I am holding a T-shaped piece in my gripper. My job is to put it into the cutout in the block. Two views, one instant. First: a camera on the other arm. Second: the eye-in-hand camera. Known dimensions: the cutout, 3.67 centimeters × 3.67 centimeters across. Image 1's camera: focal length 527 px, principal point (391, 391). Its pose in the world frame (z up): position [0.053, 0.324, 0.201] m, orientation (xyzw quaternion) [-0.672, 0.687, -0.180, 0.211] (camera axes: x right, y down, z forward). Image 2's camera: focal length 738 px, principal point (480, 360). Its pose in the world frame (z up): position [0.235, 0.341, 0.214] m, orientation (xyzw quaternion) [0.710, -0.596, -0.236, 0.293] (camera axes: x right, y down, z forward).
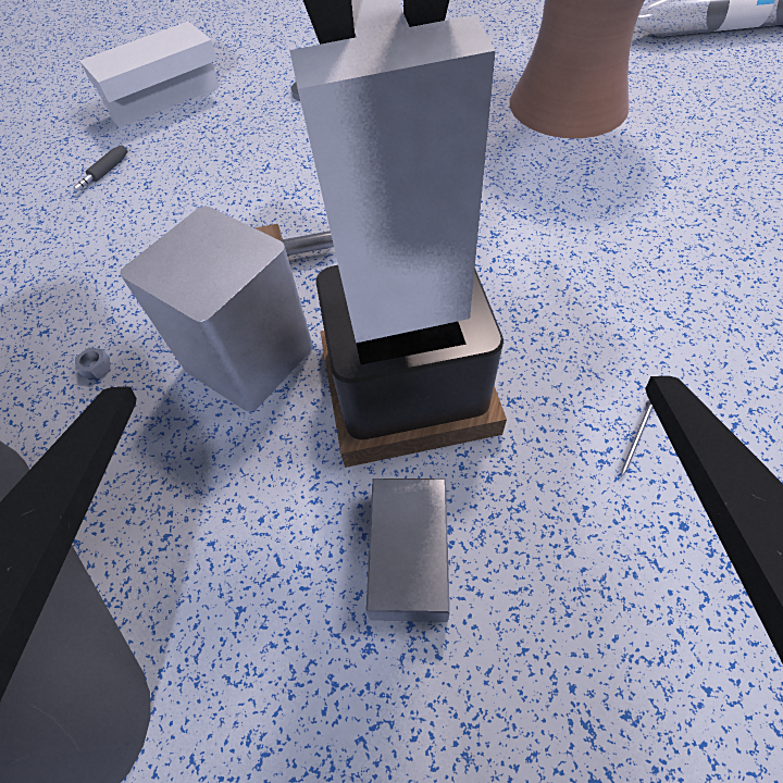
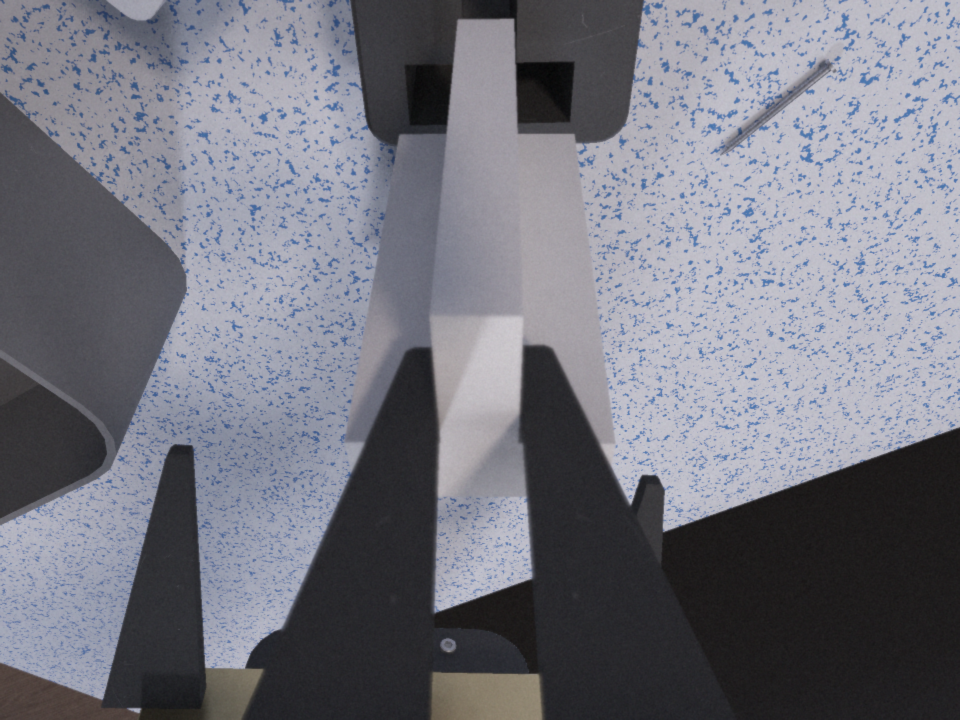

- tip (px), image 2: (486, 110)
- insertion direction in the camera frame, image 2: [-0.01, -0.70, 0.72]
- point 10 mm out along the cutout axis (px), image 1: (401, 294)
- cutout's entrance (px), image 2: (489, 42)
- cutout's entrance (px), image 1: (402, 314)
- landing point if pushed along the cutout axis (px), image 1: (402, 326)
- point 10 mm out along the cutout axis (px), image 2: (490, 61)
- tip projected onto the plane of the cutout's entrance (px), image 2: (484, 68)
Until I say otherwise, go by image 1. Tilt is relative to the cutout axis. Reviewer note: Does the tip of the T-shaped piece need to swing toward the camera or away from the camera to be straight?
The tip needs to swing 2.8° toward the camera.
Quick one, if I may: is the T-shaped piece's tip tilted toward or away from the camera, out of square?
Away
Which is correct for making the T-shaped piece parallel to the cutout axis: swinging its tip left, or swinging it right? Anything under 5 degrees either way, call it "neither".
neither
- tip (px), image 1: (400, 286)
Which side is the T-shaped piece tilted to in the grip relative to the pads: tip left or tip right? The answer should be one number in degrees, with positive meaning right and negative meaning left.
1.9
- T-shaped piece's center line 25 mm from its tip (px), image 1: (395, 227)
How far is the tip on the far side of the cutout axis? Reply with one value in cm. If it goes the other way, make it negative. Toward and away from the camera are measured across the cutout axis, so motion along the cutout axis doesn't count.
-0.6
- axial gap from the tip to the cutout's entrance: 2.0 cm
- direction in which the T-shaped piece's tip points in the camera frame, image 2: [0.02, -0.73, 0.68]
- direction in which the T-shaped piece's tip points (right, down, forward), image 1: [0.07, 0.49, 0.87]
